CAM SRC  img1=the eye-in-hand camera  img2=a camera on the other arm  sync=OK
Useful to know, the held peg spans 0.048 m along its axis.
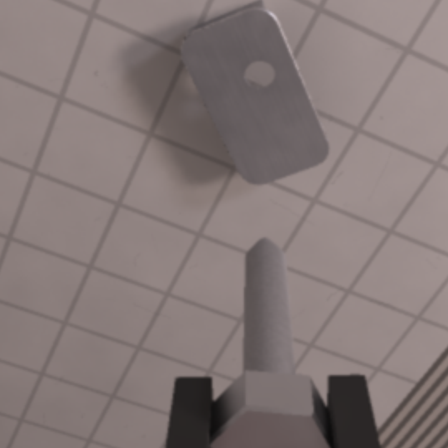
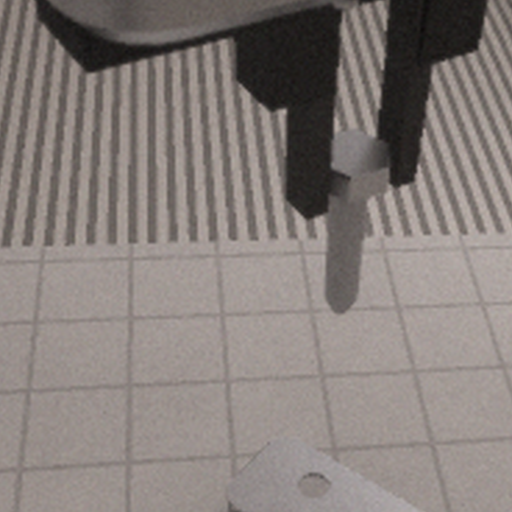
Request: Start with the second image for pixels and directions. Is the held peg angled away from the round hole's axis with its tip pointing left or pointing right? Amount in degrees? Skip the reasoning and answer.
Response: 0°

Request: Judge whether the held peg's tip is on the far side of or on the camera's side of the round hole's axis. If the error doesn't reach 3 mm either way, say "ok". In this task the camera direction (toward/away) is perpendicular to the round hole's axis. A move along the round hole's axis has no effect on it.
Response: camera's side

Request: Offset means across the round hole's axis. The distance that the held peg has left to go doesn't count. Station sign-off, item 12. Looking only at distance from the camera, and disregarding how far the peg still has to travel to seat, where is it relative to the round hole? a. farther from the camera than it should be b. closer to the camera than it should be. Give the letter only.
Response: b
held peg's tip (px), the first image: (264, 243)
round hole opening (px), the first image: (259, 75)
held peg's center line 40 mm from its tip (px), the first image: (270, 401)
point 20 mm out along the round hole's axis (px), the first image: (260, 97)
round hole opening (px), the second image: (314, 485)
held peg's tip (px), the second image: (339, 310)
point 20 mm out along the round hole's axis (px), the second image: (316, 450)
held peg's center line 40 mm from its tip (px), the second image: (350, 183)
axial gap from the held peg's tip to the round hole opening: 89 mm
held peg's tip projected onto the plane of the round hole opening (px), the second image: (323, 498)
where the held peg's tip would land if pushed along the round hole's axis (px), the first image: (259, 91)
